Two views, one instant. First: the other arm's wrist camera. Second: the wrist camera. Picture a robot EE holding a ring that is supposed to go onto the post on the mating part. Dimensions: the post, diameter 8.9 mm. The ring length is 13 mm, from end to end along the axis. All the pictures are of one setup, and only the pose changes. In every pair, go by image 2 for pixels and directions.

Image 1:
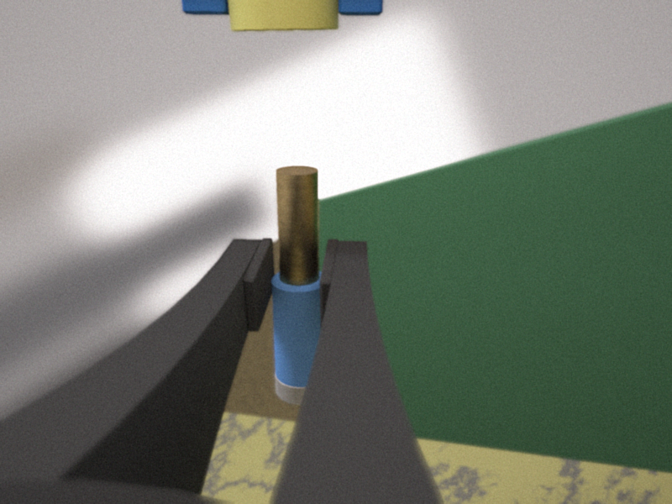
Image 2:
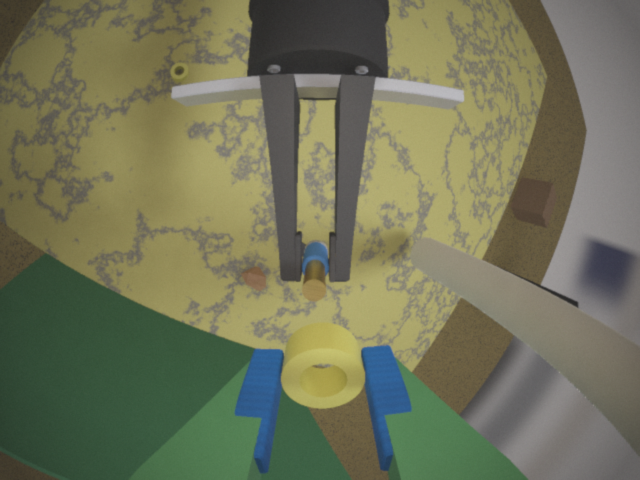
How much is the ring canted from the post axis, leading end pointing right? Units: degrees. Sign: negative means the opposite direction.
-1
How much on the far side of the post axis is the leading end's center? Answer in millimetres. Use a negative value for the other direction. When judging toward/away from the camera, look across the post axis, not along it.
+8.6
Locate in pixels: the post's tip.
(314, 290)

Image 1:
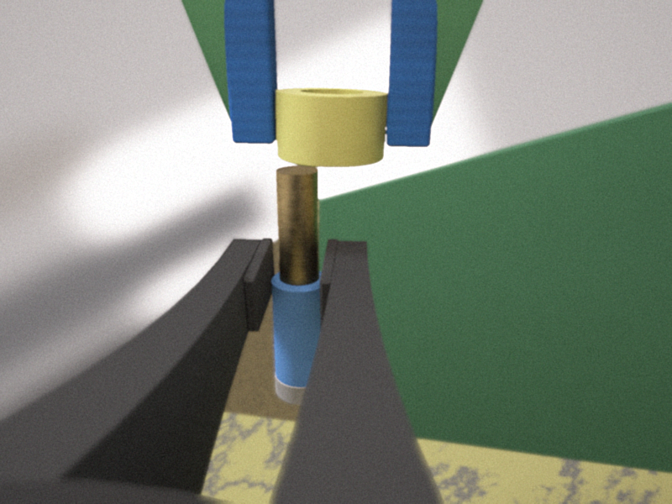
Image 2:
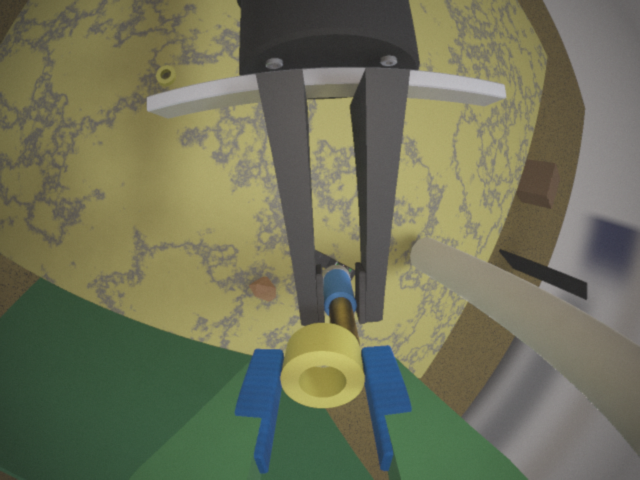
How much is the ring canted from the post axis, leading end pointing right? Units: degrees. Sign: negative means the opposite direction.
+1
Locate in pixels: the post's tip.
(345, 345)

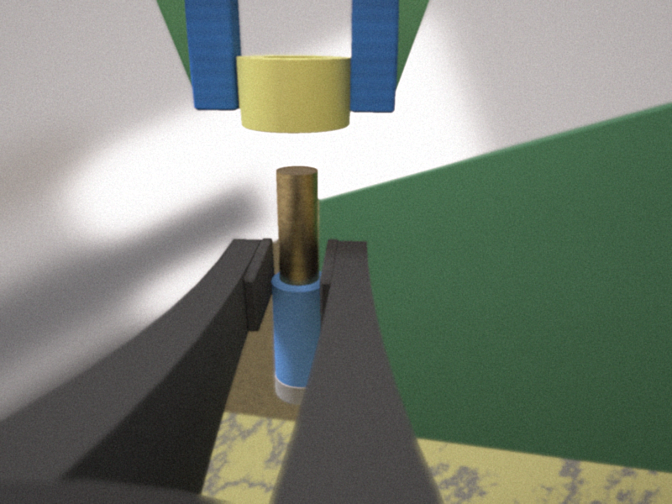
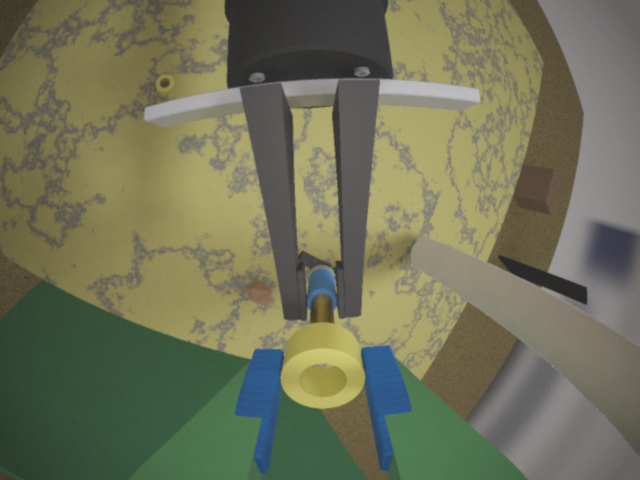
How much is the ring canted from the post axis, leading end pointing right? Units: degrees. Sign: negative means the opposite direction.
0
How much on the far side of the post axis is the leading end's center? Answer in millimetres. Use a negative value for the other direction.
0.0
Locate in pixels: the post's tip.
(322, 336)
